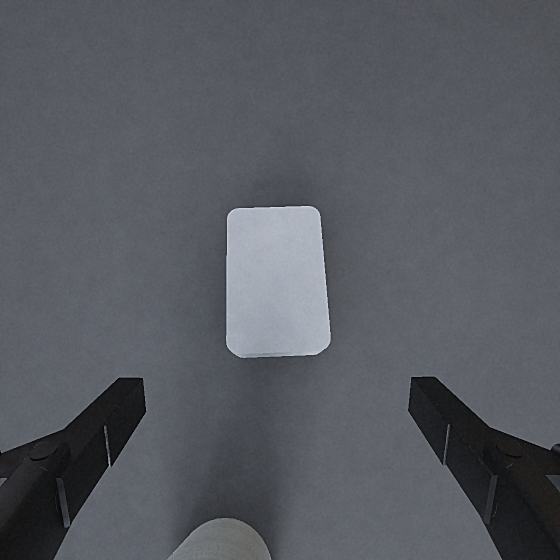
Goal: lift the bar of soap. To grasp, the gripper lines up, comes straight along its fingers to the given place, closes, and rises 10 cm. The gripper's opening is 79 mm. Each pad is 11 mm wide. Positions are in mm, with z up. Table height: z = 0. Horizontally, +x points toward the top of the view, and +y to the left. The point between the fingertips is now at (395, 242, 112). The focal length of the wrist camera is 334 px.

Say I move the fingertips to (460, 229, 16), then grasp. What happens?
A finger hits the bar of soap on the way in.

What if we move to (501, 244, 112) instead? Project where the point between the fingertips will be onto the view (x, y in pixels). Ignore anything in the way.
(272, 108)

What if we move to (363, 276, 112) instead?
(150, 520)

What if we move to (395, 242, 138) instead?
(278, 398)

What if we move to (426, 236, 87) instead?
(292, 310)
